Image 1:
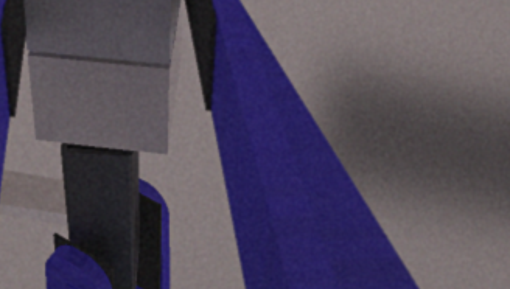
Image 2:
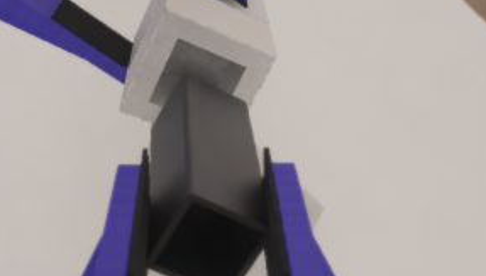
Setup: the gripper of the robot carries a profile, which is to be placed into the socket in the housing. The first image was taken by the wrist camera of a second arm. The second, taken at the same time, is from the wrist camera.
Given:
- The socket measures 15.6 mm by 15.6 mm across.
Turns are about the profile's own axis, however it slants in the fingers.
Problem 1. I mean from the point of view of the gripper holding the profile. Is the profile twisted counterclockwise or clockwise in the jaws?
Clockwise
